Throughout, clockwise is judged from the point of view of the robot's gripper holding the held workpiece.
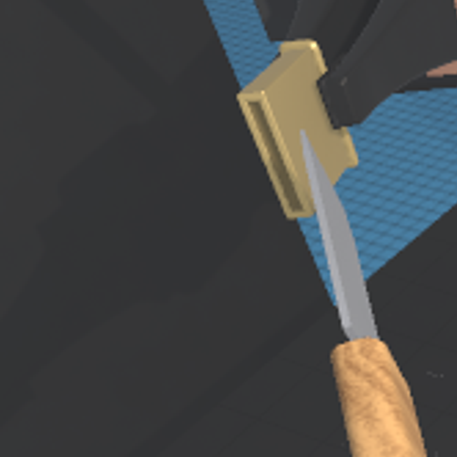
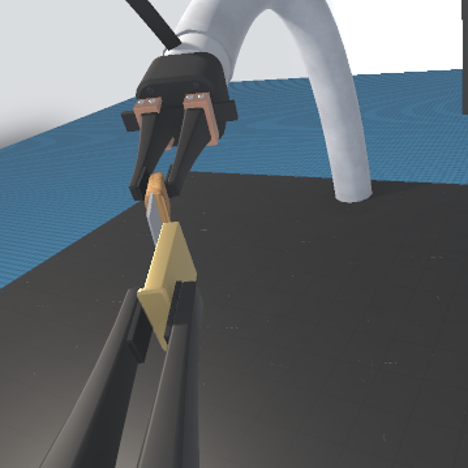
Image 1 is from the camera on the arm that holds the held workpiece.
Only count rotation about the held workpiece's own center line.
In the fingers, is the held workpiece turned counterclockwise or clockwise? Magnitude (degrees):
3 deg clockwise
